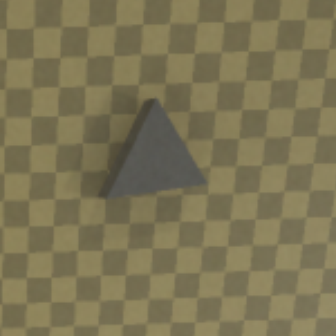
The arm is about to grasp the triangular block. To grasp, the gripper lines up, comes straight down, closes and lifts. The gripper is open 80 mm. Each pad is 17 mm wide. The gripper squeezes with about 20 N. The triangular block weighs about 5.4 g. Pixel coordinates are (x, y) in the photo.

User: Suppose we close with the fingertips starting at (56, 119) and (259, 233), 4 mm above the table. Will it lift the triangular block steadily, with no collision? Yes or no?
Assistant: Yes
